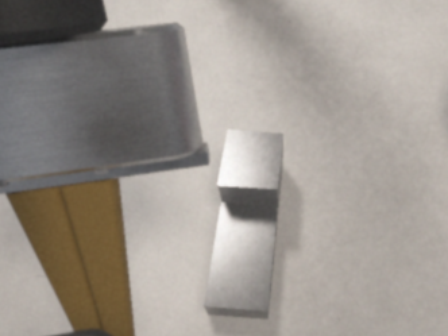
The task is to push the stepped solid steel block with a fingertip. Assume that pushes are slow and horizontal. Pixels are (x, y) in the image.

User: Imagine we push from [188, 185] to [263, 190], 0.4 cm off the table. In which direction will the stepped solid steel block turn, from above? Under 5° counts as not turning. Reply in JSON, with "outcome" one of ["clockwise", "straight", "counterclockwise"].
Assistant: {"outcome": "clockwise"}
